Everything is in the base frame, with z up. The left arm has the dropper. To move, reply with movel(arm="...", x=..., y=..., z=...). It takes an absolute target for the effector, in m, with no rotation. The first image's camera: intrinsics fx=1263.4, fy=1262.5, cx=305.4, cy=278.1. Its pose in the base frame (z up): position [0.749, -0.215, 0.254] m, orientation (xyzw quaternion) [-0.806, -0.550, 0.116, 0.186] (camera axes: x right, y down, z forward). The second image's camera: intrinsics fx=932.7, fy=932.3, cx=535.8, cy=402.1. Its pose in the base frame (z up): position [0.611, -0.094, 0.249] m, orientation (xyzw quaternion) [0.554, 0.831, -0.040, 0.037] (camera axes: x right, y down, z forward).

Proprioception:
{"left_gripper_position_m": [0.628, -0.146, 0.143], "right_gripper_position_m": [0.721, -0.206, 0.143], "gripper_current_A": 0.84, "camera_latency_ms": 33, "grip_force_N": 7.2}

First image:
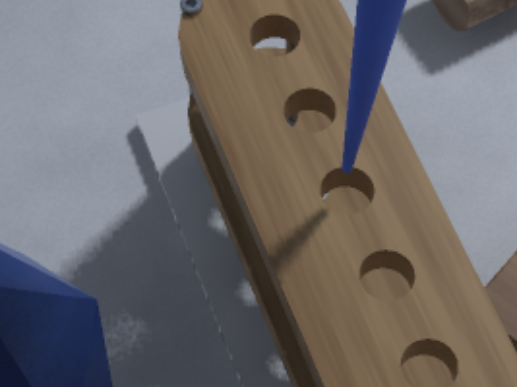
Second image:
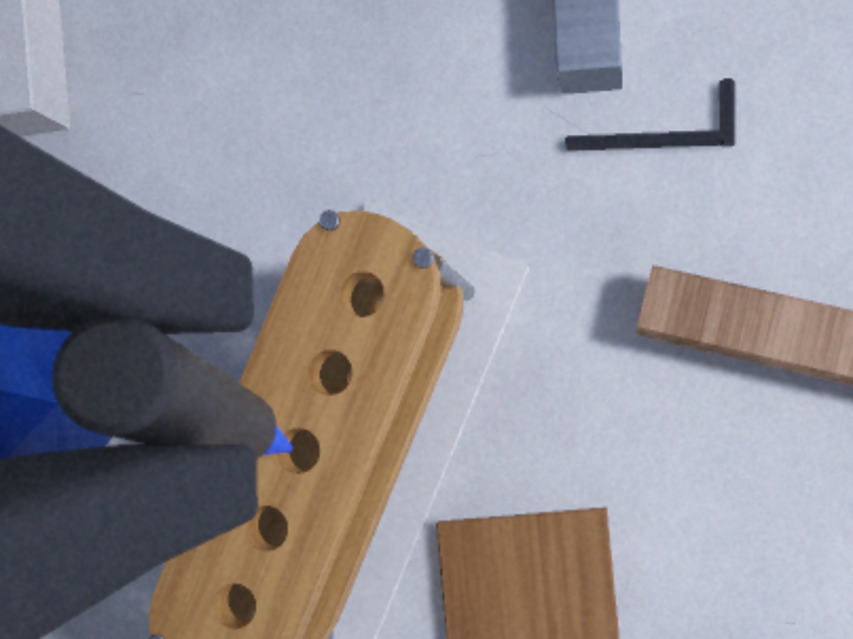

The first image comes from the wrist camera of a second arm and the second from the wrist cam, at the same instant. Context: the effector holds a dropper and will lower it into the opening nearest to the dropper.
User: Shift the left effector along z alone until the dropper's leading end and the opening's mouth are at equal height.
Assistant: movel(arm="left", x=0.628, y=-0.146, z=0.136)
